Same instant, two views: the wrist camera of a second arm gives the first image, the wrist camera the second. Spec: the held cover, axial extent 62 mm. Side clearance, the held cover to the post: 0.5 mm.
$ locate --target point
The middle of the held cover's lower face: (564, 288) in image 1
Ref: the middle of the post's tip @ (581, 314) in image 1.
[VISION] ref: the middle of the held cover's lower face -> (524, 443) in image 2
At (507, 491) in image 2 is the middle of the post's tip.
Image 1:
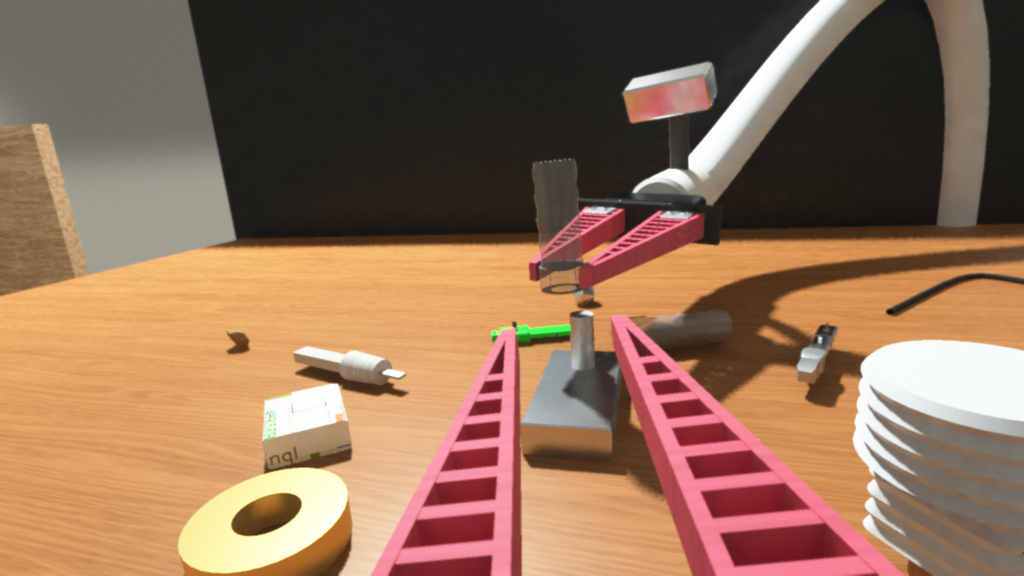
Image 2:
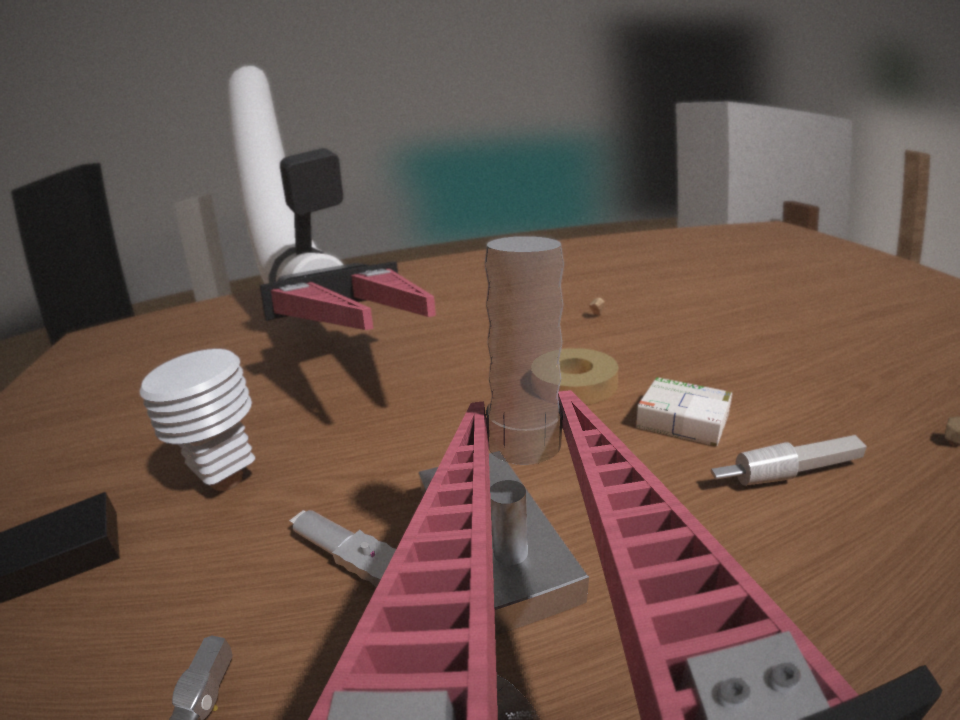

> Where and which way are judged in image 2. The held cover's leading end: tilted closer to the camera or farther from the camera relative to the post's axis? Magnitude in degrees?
0°
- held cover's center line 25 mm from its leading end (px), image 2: (524, 371)
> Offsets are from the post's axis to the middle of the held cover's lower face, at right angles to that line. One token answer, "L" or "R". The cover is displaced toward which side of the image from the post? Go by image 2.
R
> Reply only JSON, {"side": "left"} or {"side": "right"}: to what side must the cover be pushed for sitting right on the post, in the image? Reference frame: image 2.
{"side": "left"}
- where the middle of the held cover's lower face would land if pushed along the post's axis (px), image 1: (565, 315)
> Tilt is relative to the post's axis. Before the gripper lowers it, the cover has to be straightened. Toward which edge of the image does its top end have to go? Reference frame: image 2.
Left
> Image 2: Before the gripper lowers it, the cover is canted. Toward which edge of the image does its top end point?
Right
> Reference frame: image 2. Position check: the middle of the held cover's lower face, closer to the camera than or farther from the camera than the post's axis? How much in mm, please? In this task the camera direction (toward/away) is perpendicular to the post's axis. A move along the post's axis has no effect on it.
5.7 mm farther
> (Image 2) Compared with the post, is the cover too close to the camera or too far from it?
Too far
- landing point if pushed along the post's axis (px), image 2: (525, 479)
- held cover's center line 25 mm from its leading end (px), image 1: (559, 239)
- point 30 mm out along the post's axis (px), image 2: (501, 410)
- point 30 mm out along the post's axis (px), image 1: (579, 256)
